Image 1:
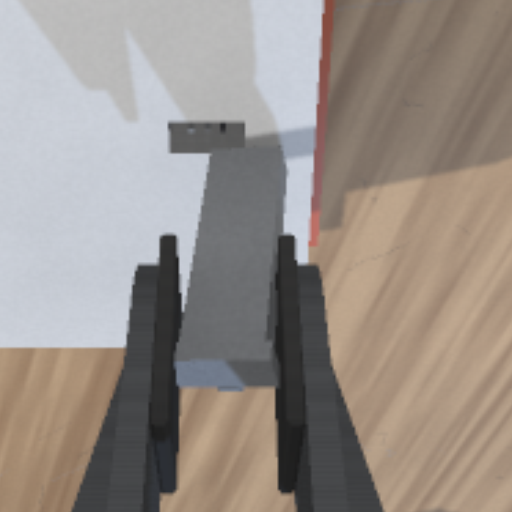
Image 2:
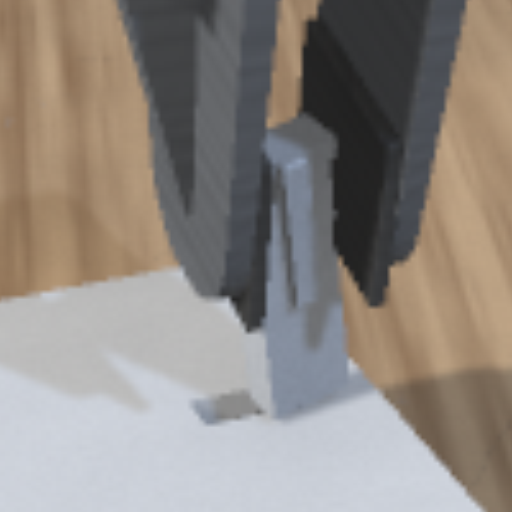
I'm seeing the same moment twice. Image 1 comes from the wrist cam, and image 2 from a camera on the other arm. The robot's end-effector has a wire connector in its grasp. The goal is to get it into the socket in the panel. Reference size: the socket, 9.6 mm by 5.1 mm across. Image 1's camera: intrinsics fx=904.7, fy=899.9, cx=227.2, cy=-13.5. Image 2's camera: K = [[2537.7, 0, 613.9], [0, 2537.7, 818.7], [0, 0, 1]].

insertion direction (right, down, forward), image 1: [0.00, -0.49, 0.87]
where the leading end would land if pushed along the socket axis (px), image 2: (300, 404)
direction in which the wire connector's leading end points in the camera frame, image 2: [-0.01, 0.66, 0.75]
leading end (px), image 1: (249, 158)
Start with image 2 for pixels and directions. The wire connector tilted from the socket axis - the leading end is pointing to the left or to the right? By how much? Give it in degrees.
right, 3.2°
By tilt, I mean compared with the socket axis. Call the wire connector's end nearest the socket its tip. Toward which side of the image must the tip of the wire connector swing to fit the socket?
Left
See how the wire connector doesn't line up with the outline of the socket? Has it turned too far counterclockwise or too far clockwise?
counterclockwise
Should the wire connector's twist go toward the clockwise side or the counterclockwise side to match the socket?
clockwise
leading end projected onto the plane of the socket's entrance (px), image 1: (249, 152)
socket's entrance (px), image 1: (206, 137)
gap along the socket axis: 0.12 cm
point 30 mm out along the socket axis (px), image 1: (200, 333)
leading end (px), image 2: (300, 393)
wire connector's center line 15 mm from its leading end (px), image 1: (237, 257)
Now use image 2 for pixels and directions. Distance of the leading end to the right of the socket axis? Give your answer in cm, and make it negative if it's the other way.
0.58
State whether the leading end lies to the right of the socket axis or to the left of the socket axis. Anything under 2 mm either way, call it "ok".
right
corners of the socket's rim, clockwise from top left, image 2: (188, 402), (277, 383), (296, 406), (206, 425)
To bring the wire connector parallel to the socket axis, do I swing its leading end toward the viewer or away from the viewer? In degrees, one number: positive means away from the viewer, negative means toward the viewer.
-9.1
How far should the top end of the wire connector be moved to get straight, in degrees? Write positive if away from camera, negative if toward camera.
+9.1°
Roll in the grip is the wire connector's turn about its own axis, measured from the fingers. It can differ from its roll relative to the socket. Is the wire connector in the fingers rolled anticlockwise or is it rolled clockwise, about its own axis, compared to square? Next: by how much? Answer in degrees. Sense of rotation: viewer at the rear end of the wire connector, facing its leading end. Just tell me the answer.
anticlockwise, 11.3°
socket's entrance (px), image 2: (242, 404)
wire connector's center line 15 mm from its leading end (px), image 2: (287, 271)
